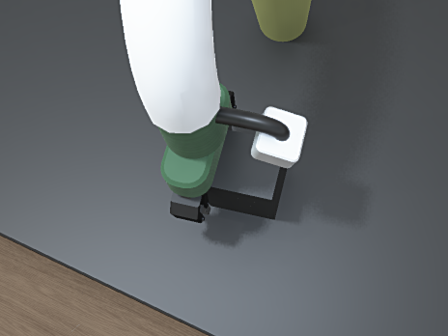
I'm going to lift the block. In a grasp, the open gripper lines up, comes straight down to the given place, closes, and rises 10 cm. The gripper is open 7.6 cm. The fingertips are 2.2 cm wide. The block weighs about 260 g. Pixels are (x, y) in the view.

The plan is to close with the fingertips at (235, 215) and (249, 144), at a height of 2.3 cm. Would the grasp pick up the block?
Yes
